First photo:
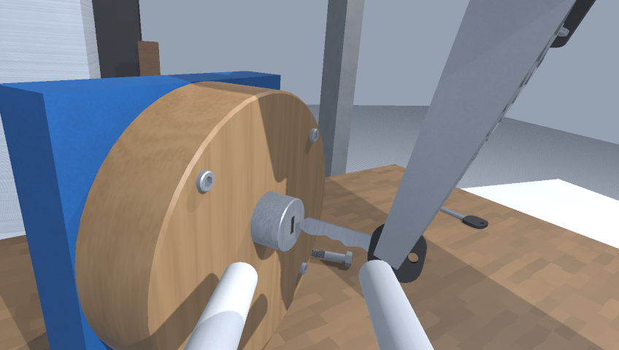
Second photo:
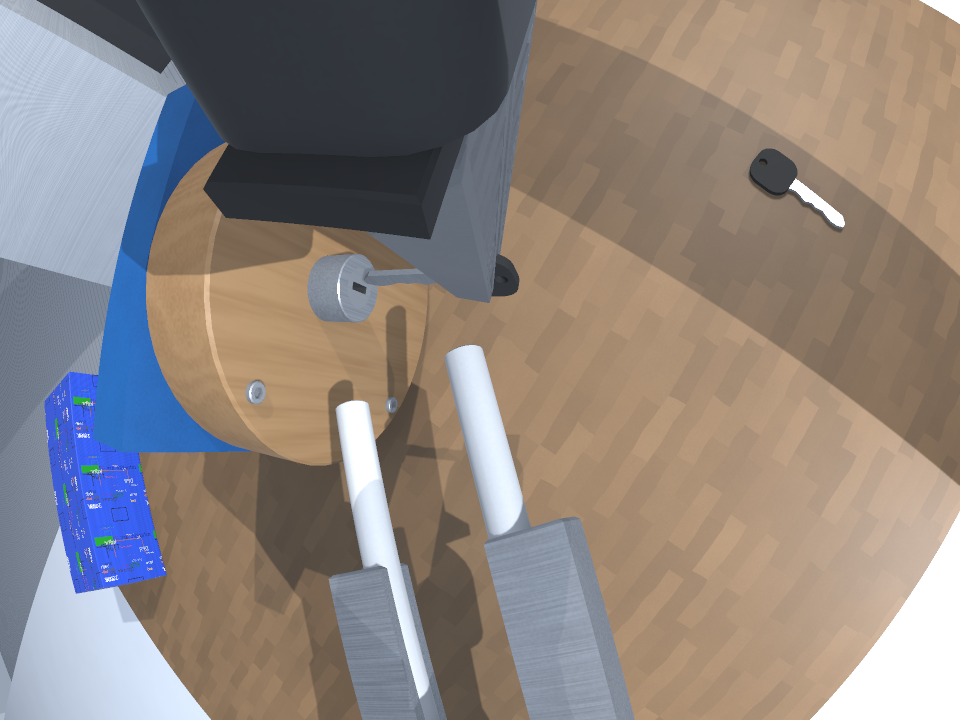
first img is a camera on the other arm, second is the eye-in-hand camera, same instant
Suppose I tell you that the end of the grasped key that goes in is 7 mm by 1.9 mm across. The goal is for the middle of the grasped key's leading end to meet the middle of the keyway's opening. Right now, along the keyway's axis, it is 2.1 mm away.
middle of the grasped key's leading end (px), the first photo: (300, 223)
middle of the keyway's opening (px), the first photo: (292, 225)
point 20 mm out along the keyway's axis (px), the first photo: (338, 238)
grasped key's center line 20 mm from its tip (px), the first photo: (346, 237)
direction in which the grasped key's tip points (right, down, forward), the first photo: [-0.91, -0.22, 0.36]
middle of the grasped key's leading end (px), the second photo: (366, 279)
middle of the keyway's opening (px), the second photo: (359, 288)
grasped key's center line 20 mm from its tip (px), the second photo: (421, 277)
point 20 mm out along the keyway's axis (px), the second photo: (413, 287)
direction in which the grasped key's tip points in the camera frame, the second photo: [-0.94, -0.04, 0.34]
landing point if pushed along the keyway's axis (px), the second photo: (360, 279)
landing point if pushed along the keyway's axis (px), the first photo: (295, 222)
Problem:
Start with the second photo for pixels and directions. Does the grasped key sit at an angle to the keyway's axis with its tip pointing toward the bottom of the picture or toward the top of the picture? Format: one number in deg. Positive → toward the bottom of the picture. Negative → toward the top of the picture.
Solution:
1
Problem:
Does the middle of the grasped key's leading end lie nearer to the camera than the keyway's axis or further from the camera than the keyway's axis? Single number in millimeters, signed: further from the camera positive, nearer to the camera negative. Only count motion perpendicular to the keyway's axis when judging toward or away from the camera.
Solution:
0.7
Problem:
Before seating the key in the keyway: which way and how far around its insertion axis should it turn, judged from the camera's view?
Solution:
counterclockwise 15°
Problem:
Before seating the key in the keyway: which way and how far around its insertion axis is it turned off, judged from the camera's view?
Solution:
clockwise 15°
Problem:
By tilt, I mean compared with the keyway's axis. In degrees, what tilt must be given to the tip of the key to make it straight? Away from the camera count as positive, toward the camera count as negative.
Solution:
+2°
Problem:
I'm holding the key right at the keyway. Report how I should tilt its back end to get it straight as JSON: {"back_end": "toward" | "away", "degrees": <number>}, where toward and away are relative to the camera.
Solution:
{"back_end": "toward", "degrees": 2}
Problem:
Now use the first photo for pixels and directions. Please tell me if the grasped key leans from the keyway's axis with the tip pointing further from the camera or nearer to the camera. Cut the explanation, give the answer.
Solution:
nearer
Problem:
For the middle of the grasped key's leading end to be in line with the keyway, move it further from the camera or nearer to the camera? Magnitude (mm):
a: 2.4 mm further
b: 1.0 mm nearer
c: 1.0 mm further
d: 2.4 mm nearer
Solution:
d
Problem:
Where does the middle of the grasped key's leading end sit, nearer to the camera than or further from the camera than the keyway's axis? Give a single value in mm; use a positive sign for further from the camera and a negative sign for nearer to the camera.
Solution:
2.4
